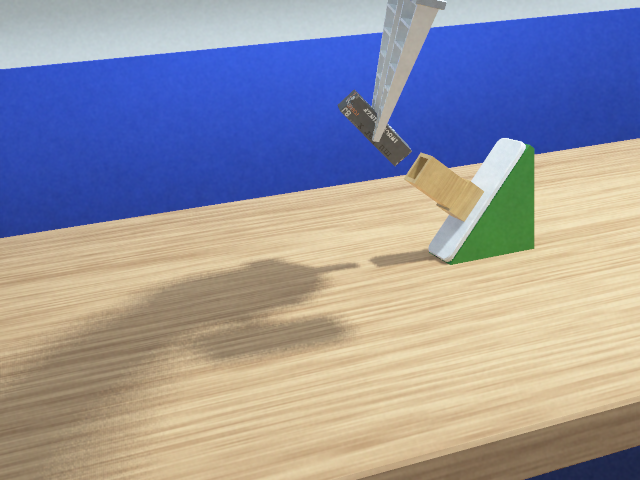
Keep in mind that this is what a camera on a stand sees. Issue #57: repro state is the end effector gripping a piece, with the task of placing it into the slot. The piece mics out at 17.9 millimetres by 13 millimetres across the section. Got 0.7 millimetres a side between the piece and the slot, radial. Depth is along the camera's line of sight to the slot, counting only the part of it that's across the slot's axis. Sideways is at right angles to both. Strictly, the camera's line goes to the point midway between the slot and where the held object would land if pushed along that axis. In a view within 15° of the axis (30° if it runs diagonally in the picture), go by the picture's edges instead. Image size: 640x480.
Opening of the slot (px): (417, 167)
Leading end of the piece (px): (401, 156)
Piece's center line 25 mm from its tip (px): (381, 135)
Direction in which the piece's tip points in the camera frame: [0.67, 0.59, 0.45]
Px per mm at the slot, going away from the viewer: 0.6
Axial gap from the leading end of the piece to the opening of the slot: 1.76 cm
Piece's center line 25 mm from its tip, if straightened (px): (378, 139)
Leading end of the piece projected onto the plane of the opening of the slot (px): (417, 167)
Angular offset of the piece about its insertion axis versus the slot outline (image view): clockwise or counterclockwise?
clockwise
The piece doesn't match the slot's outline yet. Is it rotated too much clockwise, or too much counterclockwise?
It's rotated too much clockwise.
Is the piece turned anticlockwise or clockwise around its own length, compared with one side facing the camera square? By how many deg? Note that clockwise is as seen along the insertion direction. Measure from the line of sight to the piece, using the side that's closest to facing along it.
Clockwise, 6.6°
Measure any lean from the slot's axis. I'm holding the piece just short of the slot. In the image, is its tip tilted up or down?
Down
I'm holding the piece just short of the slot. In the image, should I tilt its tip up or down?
Up
